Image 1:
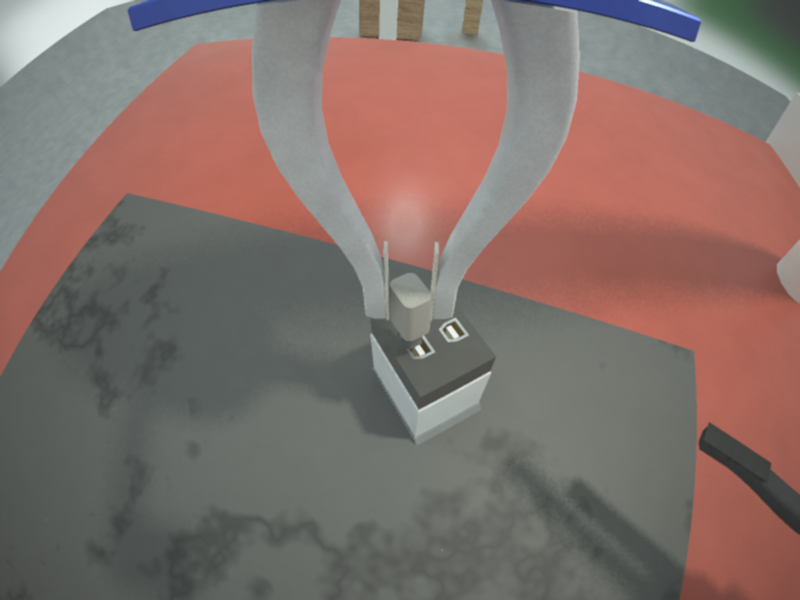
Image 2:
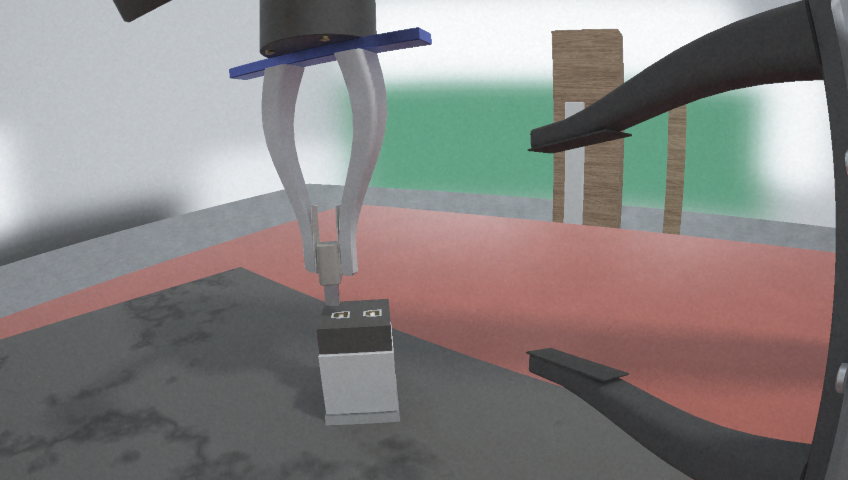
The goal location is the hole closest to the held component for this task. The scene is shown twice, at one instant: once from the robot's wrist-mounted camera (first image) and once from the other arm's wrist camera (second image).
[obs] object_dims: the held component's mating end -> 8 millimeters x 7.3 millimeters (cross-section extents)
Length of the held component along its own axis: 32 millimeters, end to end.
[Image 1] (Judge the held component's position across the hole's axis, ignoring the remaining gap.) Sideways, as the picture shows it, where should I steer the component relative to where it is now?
Further right
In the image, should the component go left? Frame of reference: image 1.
No
